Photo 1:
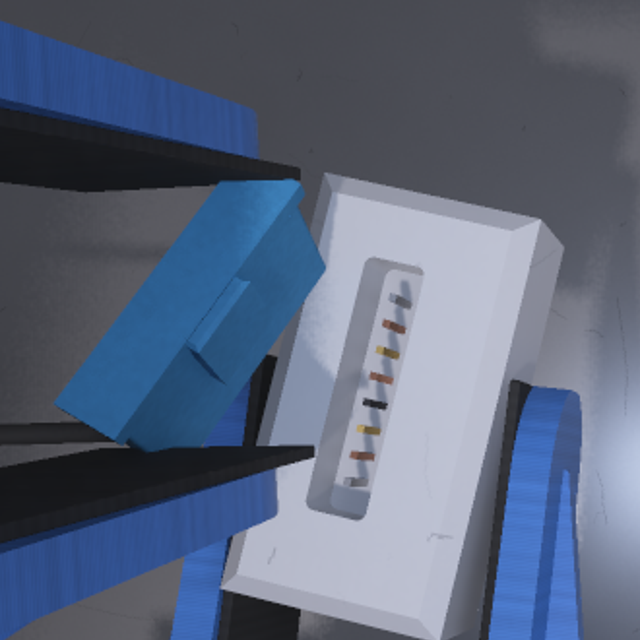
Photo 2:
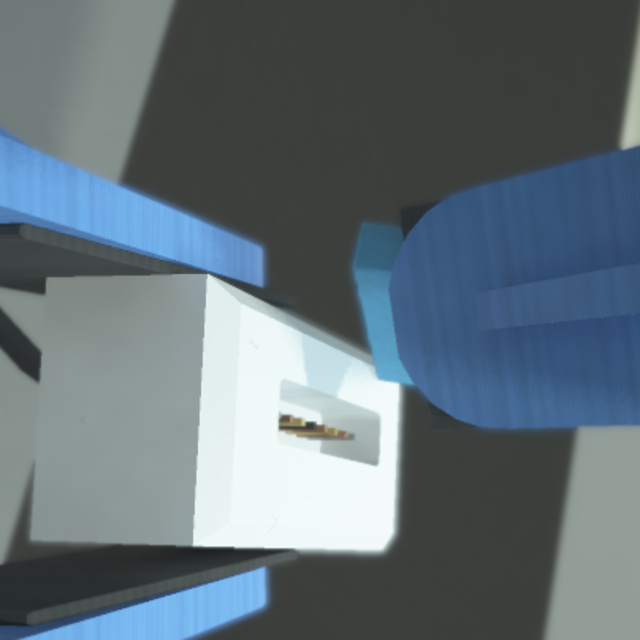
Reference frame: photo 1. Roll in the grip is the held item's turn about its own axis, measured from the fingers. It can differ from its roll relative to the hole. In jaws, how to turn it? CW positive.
-33°
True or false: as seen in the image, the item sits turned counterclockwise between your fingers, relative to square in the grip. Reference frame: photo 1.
False
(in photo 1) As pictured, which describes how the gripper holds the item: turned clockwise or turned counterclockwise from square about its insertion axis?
It's held turned clockwise from square.
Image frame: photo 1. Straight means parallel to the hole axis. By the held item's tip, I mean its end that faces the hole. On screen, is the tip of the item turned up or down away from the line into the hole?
down
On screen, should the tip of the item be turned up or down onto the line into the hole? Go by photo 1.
up
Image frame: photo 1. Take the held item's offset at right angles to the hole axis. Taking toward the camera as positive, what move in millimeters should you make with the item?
12 mm
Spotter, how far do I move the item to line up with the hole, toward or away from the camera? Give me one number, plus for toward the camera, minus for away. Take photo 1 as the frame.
+12 mm
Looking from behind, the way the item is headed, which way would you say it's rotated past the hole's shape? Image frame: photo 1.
Clockwise.
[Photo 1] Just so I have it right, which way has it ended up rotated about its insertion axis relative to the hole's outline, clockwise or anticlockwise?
Clockwise
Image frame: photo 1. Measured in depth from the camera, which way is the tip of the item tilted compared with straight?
Away from the camera
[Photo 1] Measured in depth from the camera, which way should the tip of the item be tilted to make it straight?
Toward the camera
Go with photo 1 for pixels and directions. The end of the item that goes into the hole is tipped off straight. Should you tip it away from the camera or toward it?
toward
